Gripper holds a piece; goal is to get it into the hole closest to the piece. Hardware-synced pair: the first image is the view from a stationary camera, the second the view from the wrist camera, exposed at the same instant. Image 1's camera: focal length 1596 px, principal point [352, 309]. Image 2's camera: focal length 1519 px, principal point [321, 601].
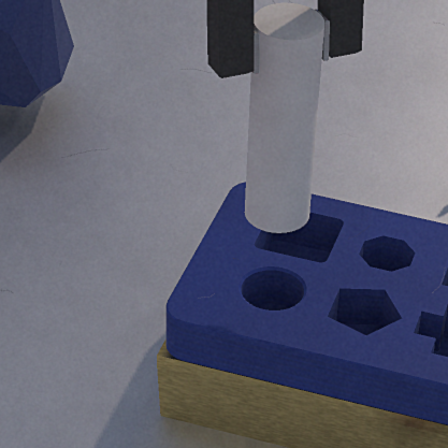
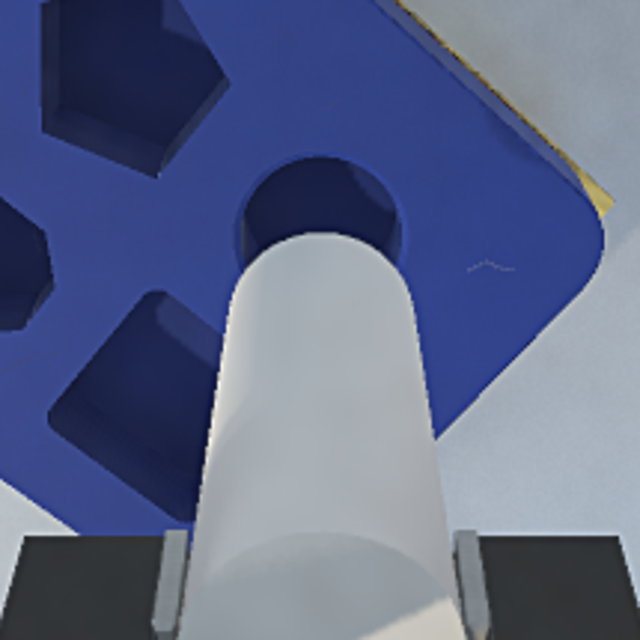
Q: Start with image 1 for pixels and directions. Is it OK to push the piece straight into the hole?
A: Yes. It's lined up and straight, so guide it straight in.
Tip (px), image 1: [277, 212]
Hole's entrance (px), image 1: [272, 288]
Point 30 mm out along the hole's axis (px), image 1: [276, 231]
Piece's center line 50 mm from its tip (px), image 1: [283, 108]
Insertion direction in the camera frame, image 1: [-0.08, 0.76, 0.65]
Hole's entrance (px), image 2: [321, 240]
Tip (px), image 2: [321, 324]
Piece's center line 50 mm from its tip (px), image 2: [321, 478]
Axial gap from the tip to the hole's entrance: 39.4 mm
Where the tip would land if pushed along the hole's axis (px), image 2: [321, 240]
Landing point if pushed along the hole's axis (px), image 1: [272, 288]
